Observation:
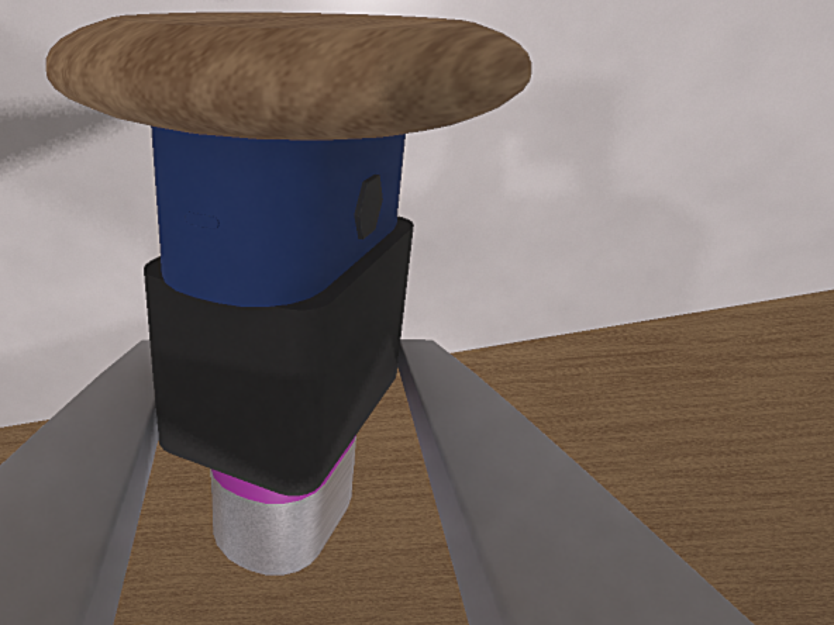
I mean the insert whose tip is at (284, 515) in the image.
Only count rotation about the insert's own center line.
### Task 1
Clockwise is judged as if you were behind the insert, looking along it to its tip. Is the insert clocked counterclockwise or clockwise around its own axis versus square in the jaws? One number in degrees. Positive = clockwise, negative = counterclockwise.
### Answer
27.5
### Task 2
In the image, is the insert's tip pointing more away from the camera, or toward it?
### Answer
away
